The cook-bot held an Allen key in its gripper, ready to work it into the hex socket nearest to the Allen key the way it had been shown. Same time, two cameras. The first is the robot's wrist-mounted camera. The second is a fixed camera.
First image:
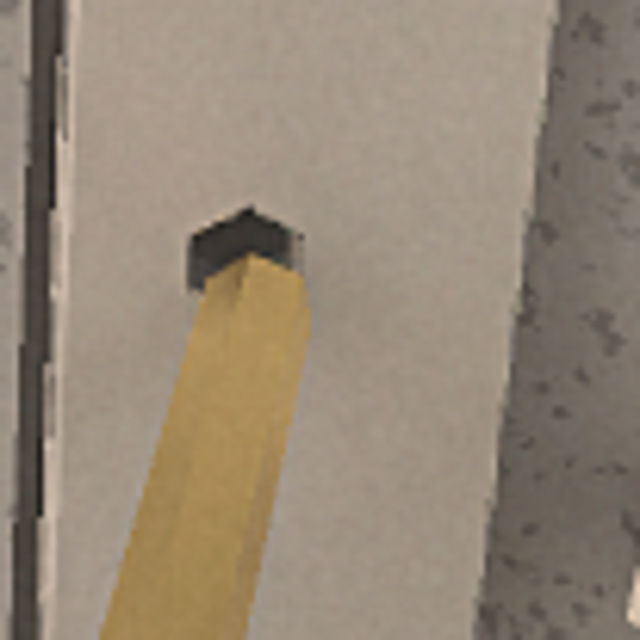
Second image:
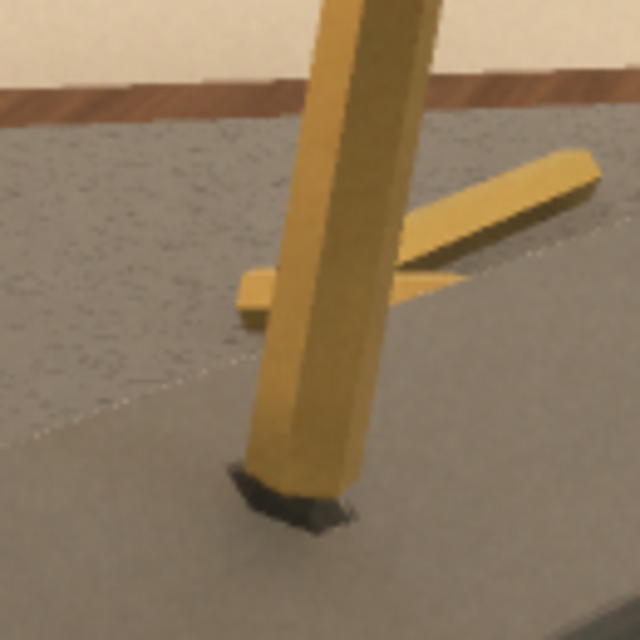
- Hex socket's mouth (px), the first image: (246, 265)
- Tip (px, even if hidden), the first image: (260, 298)
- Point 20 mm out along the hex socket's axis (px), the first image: (283, 444)
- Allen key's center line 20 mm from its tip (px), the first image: (214, 476)
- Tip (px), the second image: (300, 480)
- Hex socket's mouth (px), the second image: (291, 492)
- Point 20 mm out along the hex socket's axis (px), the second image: (406, 233)
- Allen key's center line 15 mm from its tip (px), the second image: (338, 260)
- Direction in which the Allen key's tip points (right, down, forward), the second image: [-0.18, 0.96, 0.23]
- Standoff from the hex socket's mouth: 2 mm
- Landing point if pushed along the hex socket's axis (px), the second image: (289, 504)
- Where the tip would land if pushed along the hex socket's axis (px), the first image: (256, 283)
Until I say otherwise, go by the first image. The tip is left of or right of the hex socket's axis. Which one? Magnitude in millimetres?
0 mm
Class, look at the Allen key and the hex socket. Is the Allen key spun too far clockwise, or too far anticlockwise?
anticlockwise
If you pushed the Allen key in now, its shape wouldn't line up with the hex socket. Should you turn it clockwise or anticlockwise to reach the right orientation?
Turn it clockwise.
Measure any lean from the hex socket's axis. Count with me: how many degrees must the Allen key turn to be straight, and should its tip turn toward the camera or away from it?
3 degrees, toward the camera.
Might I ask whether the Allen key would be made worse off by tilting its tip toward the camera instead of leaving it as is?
No
